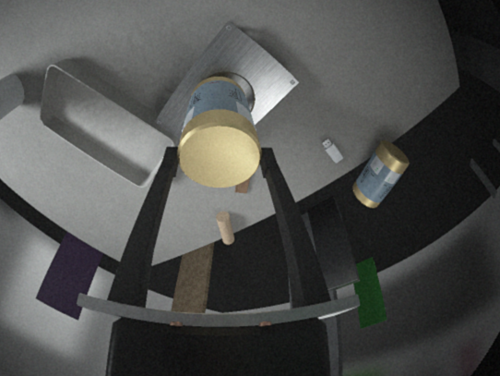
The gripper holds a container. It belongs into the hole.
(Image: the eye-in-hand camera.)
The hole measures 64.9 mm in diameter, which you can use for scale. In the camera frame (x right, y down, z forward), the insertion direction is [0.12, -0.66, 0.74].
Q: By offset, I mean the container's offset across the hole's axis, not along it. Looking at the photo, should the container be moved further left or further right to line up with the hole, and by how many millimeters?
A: Further right, 8 mm
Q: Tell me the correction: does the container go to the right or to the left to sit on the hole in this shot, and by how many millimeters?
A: To the right, 8 millimeters
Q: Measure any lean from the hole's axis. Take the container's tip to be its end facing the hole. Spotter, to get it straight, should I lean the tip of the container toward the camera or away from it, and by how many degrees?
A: Away from the camera, 2°
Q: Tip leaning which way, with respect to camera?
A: Toward the camera.
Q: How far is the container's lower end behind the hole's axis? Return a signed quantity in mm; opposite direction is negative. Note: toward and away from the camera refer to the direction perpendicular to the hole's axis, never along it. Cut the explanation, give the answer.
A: -1
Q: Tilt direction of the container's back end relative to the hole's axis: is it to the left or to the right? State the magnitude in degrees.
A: 5° right
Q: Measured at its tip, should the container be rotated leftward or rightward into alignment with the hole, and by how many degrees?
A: Rightward, 5°
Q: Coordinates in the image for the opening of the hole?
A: (226, 99)
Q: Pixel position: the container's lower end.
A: (218, 102)
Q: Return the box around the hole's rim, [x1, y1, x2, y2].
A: [198, 73, 253, 123]
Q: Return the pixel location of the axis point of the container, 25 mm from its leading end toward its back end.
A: (218, 112)
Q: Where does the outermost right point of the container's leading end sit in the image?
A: (243, 105)
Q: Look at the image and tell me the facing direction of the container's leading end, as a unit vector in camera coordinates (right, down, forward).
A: [0.03, -0.69, 0.72]
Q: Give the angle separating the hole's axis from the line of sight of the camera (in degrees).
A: 21
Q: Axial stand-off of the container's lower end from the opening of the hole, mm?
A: Hard to tell at this size: probably 1 to 27 mm. A closer look would help.
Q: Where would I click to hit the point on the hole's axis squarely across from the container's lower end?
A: (225, 104)
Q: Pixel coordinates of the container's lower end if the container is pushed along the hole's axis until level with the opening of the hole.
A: (219, 97)
